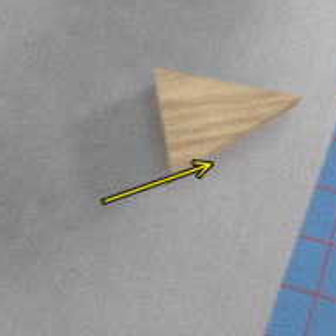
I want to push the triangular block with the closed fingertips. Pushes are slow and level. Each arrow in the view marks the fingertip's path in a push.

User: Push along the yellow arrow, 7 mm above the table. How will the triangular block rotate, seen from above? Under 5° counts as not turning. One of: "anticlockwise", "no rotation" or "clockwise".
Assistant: anticlockwise
